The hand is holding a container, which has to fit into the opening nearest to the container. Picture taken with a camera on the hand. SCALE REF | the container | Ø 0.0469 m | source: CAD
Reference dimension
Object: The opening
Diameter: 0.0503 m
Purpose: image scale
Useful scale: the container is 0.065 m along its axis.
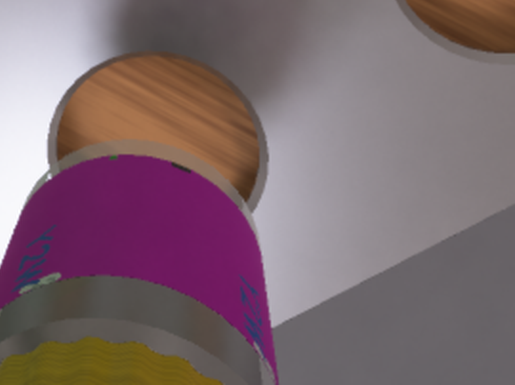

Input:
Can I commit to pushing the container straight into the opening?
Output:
Not yet. Shift the container 1.7 mm away from the camera. Then push it straight in.
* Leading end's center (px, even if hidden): (136, 246)
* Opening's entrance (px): (155, 156)
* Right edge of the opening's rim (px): (258, 175)
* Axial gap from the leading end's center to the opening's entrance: 42.5 mm
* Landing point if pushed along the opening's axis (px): (151, 149)
